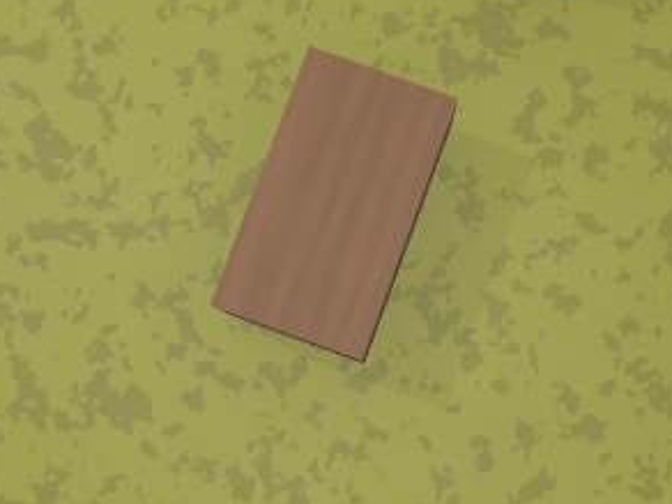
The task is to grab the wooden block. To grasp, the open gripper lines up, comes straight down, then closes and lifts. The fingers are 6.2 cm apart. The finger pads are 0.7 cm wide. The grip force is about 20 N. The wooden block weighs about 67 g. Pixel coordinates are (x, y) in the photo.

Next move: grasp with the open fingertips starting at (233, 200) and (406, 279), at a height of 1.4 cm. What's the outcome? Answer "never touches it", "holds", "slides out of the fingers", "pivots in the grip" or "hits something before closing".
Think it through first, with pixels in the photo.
Way in: clear.
The fingers overlap it by 1.1 cm from their tips.
Width at the pads: 4.9 cm
Once gripped, the pads press on it head-on.
Weight: about 67 g
Center of mass: (337, 210), 1.1 cm horizontally from the middle of where it's gripped
The pads can hold that.
Answer: holds
